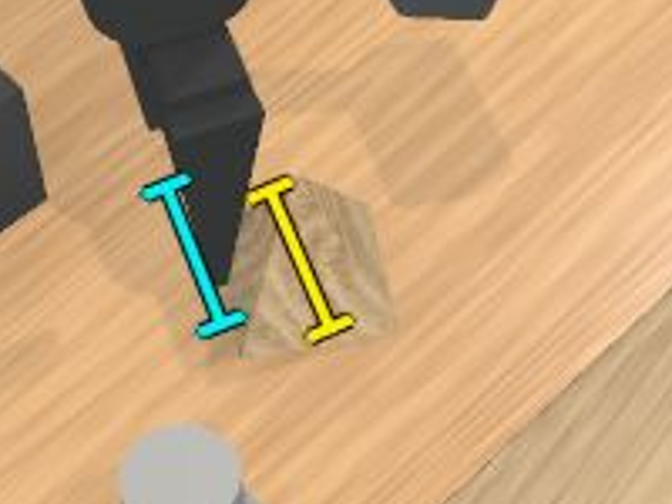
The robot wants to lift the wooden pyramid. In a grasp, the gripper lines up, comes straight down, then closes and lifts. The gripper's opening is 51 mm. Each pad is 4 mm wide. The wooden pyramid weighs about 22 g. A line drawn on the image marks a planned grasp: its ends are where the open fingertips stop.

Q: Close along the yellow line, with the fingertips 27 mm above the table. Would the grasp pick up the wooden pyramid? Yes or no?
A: Yes
